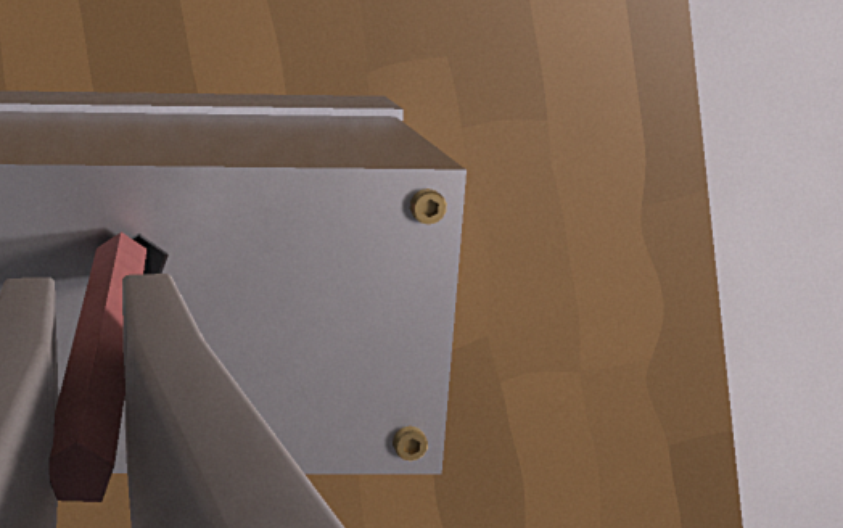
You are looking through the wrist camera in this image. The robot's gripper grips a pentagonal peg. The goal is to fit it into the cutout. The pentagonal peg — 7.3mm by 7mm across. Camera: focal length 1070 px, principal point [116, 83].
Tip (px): [121, 255]
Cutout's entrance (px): [137, 263]
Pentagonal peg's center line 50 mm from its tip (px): [80, 463]
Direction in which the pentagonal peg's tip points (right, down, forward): [0.09, -0.27, 0.96]
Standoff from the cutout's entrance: 2 mm
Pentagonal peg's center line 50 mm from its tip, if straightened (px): [138, 425]
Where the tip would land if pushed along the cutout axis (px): [121, 252]

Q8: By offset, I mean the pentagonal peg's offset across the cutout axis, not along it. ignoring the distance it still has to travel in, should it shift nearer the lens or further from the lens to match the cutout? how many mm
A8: further from the lens, 2 mm

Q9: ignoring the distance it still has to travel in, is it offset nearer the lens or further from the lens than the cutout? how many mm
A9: nearer the lens, 2 mm

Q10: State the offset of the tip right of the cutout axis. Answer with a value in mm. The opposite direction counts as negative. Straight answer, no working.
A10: -2

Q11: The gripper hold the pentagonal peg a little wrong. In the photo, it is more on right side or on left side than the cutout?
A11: Left side

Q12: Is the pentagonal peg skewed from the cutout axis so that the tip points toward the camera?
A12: Yes

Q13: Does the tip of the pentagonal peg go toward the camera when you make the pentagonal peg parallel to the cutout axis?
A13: No

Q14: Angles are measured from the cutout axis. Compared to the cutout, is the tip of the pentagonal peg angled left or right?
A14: Right.

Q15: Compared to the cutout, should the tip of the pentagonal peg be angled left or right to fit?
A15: Left.
